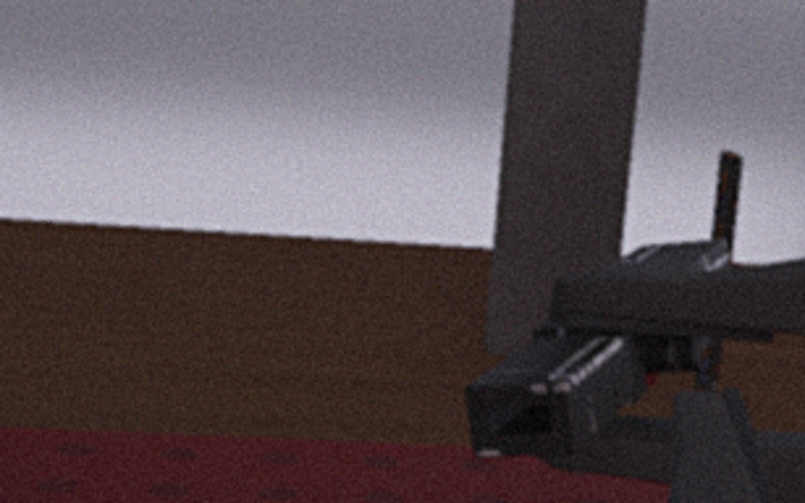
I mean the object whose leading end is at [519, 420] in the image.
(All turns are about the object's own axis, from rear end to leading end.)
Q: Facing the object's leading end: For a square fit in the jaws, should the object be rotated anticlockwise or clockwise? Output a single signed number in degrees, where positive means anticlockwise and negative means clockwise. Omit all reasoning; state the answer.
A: -14
